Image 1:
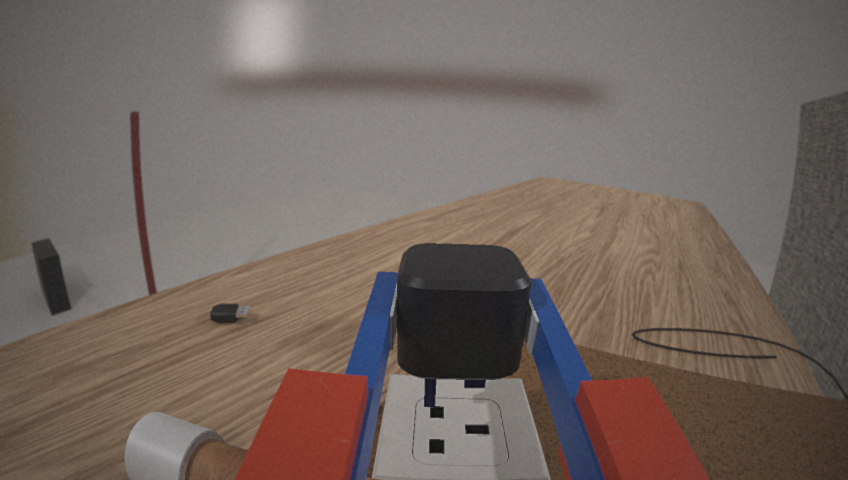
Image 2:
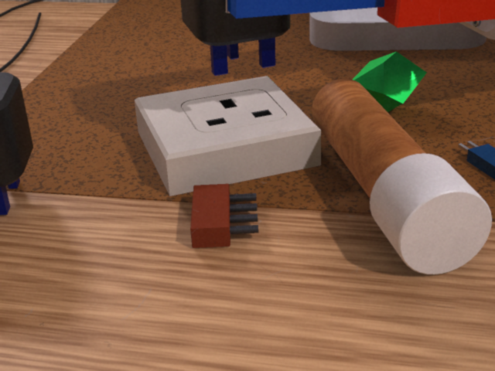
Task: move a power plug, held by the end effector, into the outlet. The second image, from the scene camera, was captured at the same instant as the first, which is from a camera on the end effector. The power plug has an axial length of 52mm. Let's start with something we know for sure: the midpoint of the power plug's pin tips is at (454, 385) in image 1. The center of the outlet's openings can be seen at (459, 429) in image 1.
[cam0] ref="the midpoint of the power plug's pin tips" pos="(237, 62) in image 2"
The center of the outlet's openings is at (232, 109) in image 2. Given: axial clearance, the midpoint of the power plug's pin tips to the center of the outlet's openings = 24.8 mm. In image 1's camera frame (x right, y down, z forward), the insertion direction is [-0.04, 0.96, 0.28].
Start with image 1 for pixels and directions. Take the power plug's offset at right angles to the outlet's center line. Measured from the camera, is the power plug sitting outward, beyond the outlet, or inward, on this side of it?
Inward
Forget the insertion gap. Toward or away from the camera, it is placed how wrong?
Too much toward the camera
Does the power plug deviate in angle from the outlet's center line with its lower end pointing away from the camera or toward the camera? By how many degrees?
0 degrees
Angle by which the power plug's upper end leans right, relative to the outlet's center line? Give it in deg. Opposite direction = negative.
-1
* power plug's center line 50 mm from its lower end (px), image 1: (462, 264)
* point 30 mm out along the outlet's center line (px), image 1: (466, 372)
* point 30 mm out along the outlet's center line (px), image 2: (229, 48)
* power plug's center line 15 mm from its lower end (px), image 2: (235, 30)
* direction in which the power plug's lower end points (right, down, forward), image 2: [0.04, 0.85, 0.52]
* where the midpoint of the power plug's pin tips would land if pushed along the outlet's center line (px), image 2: (239, 112)
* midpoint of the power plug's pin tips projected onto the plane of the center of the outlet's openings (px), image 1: (450, 431)
